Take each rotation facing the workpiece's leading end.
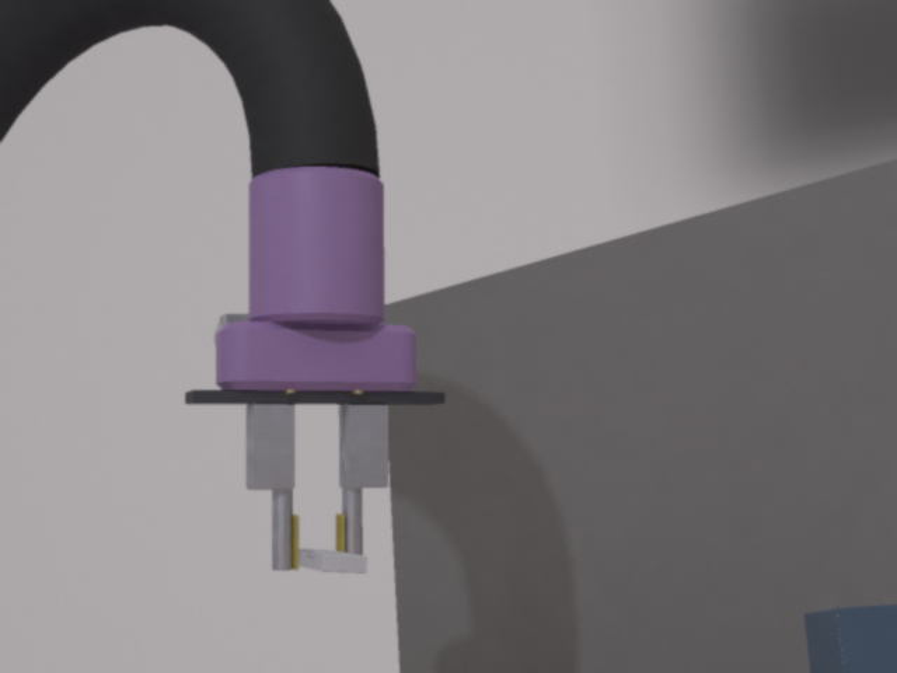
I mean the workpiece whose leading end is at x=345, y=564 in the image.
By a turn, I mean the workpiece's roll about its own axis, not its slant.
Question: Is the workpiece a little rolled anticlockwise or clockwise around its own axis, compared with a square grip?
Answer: clockwise
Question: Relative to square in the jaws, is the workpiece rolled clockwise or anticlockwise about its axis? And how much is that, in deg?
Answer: 4 degrees clockwise
